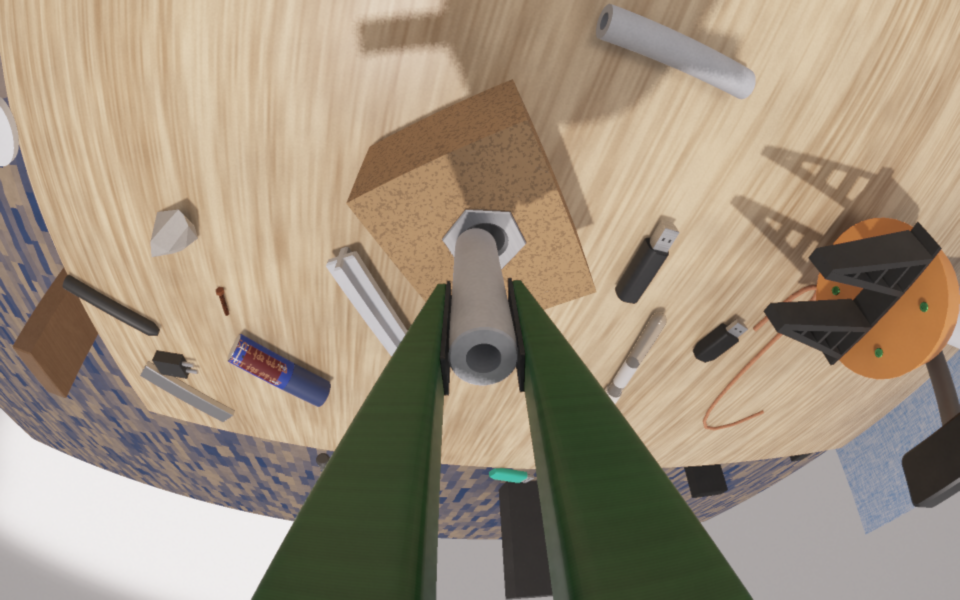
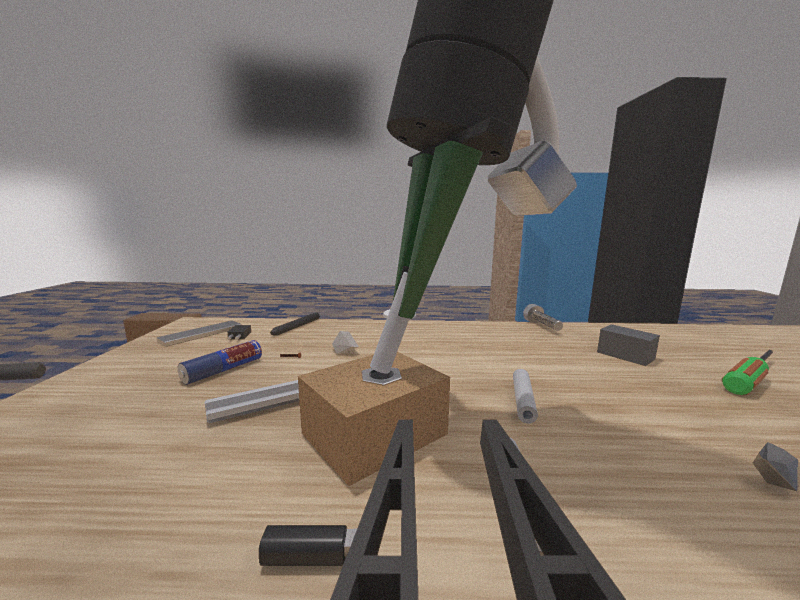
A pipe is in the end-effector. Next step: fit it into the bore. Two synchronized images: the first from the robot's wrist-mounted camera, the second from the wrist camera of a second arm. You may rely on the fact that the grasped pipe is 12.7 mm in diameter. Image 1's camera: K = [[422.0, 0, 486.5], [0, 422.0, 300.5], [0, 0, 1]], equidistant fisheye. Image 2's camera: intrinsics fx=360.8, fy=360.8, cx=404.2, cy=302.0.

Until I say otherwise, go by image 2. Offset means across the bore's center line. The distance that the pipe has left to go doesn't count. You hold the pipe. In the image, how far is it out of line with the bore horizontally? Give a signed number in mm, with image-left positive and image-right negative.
+0.9 mm
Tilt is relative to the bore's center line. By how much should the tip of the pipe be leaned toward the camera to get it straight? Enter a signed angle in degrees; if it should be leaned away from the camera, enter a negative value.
-4°
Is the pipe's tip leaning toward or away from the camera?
It's leaning toward the camera.
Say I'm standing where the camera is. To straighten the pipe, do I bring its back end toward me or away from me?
Toward
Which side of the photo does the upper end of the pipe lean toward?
The right.
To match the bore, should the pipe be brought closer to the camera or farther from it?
Closer
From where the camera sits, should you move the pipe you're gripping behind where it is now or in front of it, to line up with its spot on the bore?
In front
